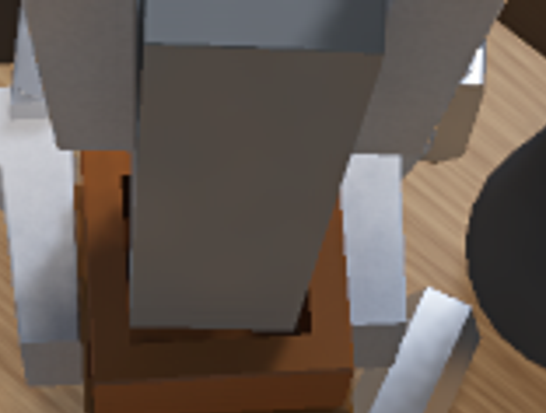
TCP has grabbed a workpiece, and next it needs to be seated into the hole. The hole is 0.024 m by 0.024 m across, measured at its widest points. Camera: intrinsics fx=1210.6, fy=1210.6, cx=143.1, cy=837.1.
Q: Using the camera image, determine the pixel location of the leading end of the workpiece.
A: (212, 250)
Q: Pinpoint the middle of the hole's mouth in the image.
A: (215, 254)
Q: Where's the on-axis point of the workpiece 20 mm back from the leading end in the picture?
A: (228, 154)
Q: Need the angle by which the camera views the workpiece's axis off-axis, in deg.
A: 30
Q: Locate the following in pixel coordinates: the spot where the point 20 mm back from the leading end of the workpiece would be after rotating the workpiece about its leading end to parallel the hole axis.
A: (220, 146)
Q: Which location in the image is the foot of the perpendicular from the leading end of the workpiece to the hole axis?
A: (216, 247)
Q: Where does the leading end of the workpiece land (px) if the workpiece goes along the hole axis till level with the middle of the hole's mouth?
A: (211, 256)
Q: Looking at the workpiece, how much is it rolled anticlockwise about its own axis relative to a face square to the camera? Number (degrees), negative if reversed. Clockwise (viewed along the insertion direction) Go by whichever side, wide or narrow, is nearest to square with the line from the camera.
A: 9
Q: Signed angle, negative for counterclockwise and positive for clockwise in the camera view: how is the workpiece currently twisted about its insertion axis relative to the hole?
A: 4°
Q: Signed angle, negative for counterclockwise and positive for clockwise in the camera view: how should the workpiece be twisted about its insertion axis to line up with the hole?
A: -4°
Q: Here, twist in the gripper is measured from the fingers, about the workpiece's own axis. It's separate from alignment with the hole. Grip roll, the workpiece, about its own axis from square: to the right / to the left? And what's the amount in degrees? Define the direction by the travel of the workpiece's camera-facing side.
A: 0°
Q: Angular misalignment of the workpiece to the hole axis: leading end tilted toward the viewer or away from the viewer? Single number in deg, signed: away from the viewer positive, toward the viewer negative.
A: 2
